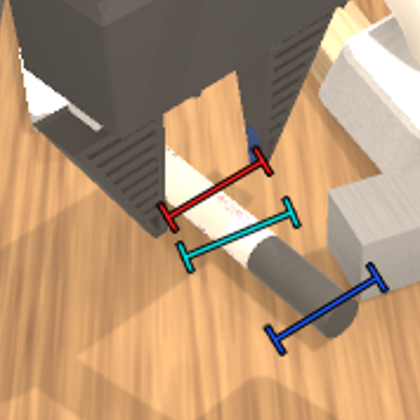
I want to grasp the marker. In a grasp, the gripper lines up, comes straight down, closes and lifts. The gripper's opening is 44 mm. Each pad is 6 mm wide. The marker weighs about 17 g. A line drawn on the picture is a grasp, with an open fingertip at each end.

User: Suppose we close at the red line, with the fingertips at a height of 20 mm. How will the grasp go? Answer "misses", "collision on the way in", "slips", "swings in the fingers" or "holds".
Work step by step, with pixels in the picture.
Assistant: Open fingertips: [167, 217] and [262, 161]
Way in: clear.
Between the pads: nothing. They close 4 mm short of it.
Answer: misses
